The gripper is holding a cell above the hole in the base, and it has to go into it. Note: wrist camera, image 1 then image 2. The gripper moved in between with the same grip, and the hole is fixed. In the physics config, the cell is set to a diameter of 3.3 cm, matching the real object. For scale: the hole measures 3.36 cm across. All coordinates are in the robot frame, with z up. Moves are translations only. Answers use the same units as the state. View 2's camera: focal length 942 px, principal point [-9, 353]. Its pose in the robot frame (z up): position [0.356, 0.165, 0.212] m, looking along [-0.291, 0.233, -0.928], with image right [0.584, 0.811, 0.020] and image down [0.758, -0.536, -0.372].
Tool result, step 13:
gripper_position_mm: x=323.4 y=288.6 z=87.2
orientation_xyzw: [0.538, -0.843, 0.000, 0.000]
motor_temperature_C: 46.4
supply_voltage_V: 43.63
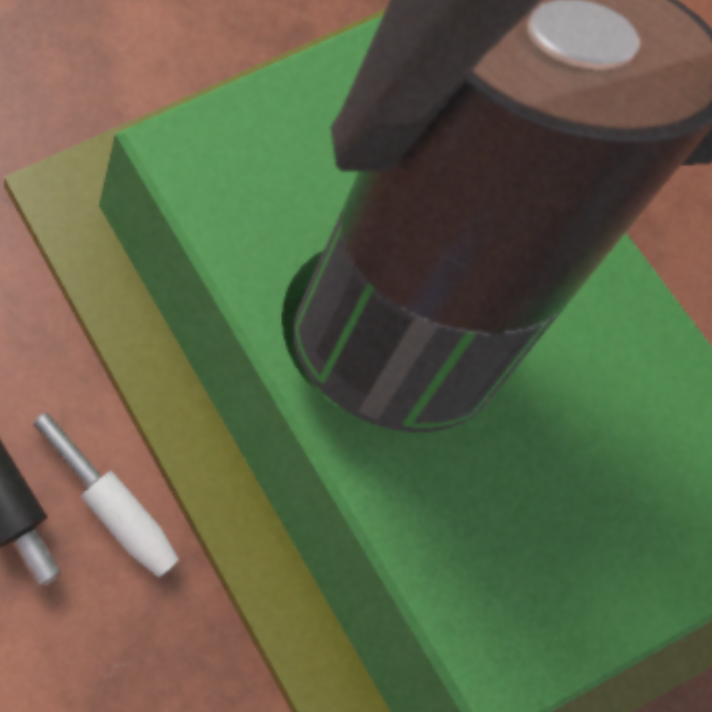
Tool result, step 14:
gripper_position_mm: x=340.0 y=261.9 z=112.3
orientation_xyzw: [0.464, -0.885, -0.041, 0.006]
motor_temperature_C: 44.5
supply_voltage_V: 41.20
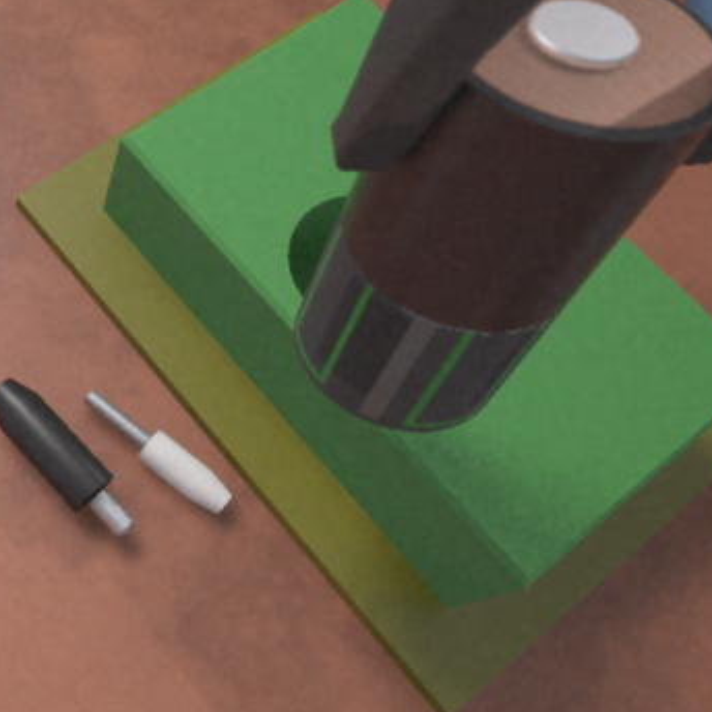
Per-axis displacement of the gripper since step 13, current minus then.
x=16.6 y=-26.7 z=25.1
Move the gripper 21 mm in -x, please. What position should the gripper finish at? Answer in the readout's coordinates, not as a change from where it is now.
x=319.0 y=261.9 z=112.3
